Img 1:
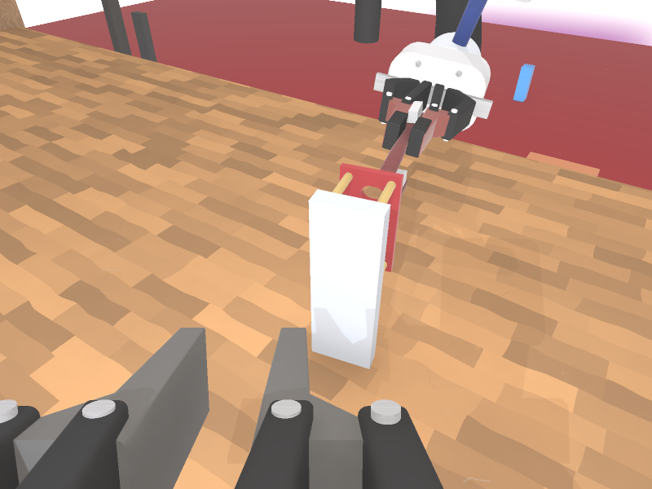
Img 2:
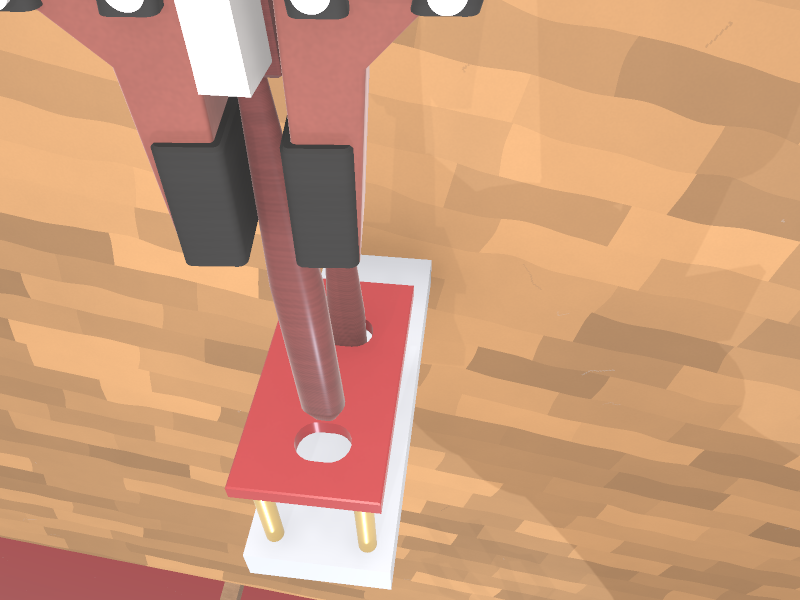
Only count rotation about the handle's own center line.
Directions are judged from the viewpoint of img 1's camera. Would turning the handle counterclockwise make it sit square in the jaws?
no

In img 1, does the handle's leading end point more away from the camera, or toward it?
toward
